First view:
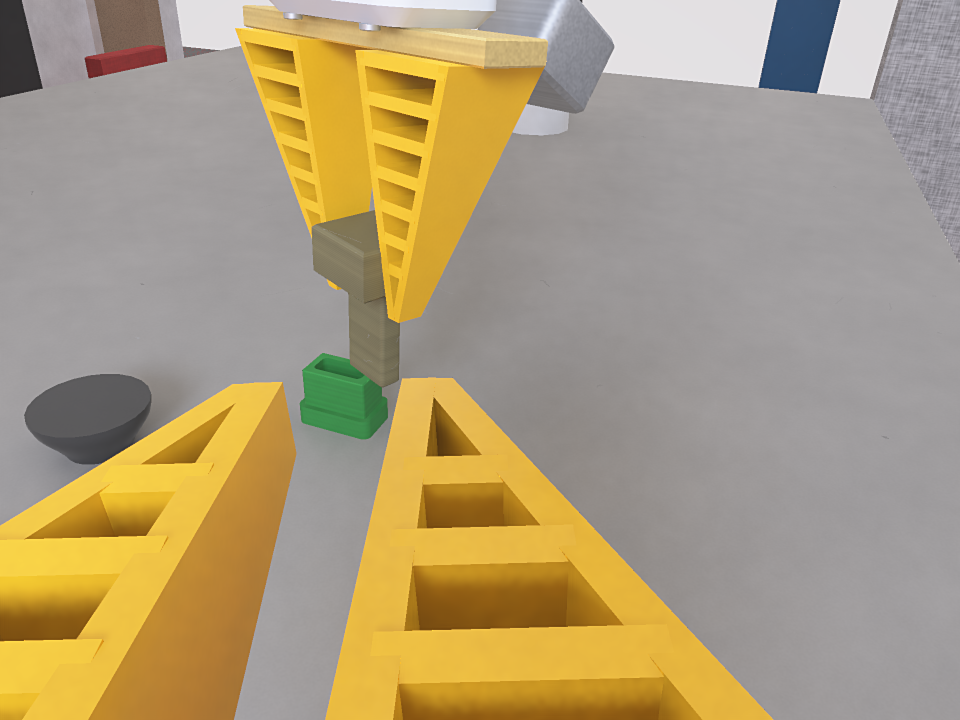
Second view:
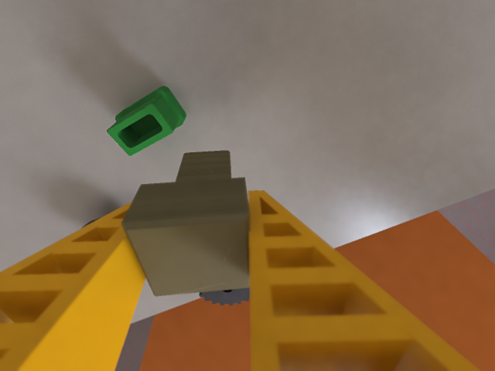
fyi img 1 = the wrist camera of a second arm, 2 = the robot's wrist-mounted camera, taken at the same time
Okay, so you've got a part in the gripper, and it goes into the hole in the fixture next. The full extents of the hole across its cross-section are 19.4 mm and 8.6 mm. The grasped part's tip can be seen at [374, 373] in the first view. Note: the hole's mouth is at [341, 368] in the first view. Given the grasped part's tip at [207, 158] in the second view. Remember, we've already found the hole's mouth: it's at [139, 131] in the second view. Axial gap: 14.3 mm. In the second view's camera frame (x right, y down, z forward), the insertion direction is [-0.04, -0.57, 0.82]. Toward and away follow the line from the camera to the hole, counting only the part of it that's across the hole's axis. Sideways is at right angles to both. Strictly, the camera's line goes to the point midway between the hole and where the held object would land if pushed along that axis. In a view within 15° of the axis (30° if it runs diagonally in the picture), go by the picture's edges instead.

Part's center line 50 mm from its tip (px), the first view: [373, 229]
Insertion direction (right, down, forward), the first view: [-0.04, 0.86, 0.50]
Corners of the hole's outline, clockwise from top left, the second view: [115, 133], [150, 112], [164, 130], [129, 149]
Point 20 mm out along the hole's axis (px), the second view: [121, 153]
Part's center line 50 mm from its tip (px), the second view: [195, 262]
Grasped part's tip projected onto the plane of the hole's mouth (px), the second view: [210, 143]
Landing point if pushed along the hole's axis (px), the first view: [375, 410]
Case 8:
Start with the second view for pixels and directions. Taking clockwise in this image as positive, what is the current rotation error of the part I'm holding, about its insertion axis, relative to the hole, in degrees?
+25.8°
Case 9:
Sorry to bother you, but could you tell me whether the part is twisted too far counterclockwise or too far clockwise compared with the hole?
Clockwise
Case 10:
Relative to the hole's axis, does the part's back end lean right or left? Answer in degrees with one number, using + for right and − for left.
1.8
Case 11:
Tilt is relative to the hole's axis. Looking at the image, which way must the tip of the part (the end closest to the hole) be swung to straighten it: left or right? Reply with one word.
right
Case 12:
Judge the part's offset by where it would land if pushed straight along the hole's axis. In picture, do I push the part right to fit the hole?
No
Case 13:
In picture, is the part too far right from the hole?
Yes
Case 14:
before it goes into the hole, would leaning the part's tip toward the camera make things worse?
no
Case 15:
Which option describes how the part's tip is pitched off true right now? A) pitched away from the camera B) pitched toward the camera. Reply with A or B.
A
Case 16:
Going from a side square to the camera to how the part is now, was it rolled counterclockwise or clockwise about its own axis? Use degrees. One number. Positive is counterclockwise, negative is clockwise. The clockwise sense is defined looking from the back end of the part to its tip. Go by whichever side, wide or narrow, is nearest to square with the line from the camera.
12.8
